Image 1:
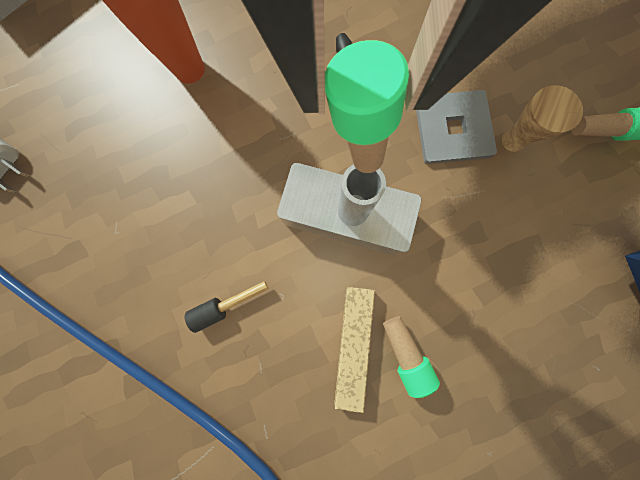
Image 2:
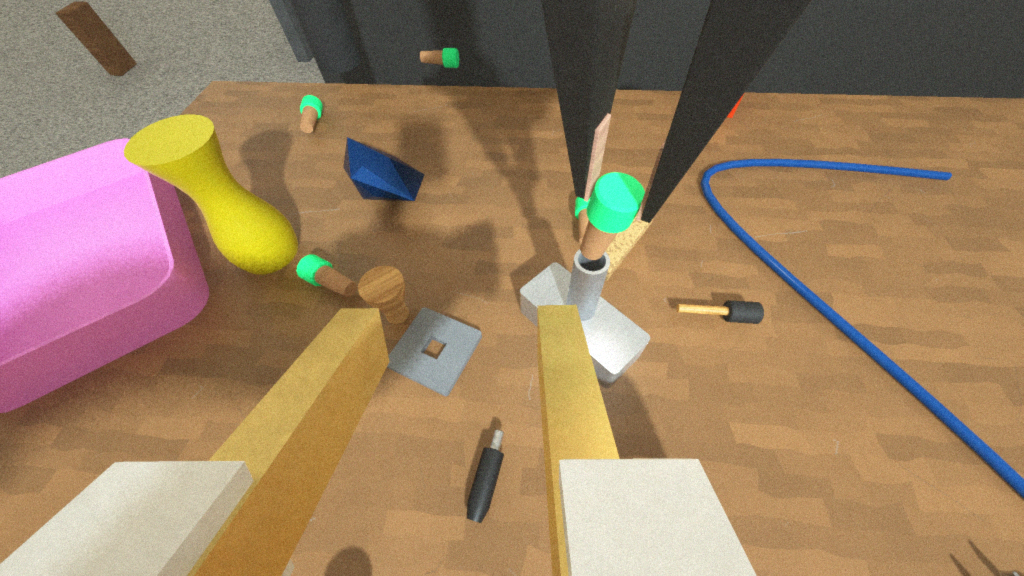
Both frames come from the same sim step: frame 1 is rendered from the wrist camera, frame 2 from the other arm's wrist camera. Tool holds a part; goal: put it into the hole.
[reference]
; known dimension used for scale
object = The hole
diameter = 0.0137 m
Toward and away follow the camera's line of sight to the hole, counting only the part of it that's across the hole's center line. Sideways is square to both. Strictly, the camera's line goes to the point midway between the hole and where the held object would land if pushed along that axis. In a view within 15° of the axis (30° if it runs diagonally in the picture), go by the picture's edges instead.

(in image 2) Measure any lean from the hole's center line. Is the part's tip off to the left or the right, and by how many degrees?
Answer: The left, 8°

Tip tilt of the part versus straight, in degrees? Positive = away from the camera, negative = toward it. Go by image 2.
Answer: +5°

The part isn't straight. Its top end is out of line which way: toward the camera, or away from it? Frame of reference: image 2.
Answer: toward

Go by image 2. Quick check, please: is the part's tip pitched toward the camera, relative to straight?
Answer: No

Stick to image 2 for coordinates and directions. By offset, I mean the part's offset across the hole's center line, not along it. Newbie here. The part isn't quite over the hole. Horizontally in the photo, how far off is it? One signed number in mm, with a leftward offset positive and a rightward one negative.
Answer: +1 mm

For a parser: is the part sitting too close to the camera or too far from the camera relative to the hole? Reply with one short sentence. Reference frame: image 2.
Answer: It is too close to the camera.
